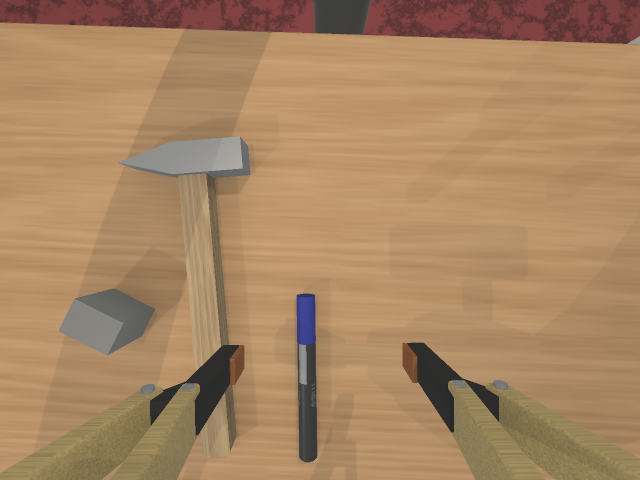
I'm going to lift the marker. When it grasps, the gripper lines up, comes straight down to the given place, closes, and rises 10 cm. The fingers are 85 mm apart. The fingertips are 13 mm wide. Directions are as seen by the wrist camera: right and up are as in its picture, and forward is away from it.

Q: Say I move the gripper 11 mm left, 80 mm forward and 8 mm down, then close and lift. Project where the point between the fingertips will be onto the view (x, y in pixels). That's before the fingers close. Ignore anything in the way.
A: (309, 325)

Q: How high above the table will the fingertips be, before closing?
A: 23 mm

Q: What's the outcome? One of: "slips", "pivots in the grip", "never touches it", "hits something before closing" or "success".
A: never touches it

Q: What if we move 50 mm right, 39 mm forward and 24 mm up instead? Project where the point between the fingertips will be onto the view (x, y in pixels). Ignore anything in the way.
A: (396, 296)

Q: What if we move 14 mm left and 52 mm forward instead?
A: (302, 326)

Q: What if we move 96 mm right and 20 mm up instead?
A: (501, 318)

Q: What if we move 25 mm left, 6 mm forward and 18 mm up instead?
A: (278, 319)

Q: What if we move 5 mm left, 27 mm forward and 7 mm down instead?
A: (315, 350)

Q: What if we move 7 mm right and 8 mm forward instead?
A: (335, 350)

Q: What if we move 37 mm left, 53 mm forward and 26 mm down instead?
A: (270, 362)

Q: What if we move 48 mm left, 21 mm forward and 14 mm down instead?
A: (244, 365)
